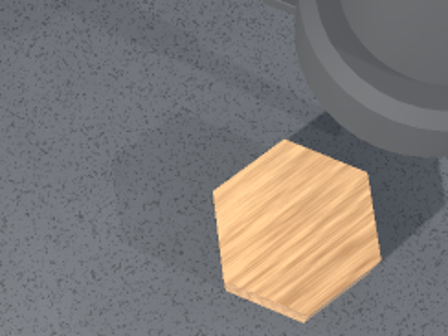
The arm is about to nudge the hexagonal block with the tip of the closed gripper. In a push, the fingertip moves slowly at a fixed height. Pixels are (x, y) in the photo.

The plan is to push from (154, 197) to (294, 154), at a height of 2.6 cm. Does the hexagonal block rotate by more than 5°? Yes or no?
Yes
